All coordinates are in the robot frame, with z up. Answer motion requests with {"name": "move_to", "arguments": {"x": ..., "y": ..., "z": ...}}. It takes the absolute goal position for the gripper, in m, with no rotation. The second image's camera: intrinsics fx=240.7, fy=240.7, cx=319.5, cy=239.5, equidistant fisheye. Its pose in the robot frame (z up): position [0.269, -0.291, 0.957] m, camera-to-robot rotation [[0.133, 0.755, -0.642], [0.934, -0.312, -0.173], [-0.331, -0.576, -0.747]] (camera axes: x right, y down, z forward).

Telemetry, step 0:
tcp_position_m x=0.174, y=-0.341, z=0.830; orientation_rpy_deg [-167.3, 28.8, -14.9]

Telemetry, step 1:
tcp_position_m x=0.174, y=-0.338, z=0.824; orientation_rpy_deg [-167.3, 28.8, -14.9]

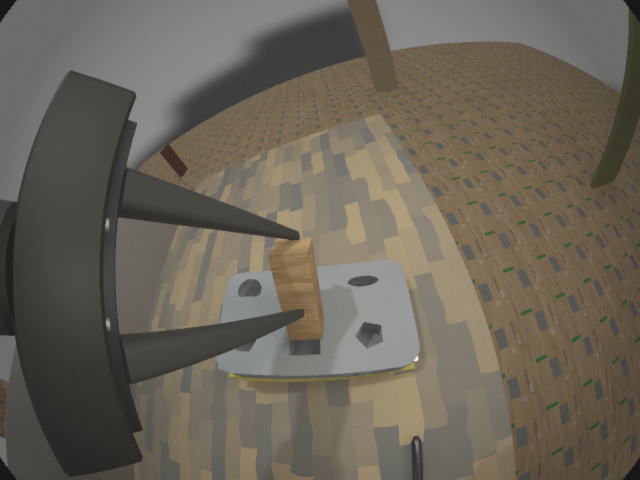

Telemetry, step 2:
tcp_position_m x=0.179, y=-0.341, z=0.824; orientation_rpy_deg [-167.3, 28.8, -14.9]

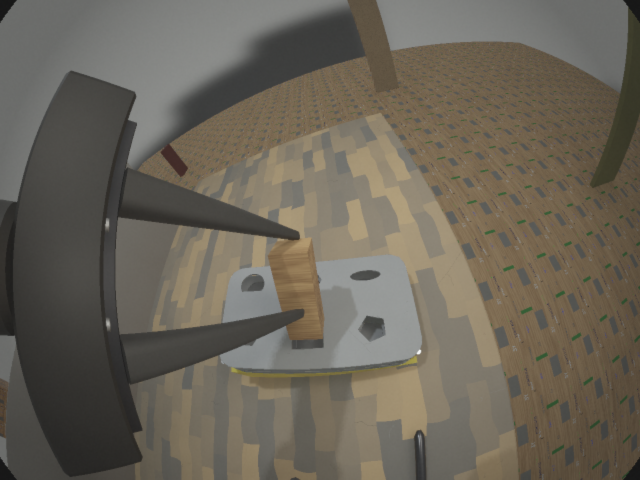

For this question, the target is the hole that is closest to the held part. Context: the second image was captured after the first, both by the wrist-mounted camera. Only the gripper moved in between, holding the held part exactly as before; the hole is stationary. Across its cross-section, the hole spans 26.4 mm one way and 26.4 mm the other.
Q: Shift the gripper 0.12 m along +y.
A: {"name": "move_to", "arguments": {"x": 0.179, "y": -0.221, "z": 0.824}}
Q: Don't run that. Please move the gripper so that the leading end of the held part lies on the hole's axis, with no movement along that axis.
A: {"name": "move_to", "arguments": {"x": 0.179, "y": -0.344, "z": 0.825}}
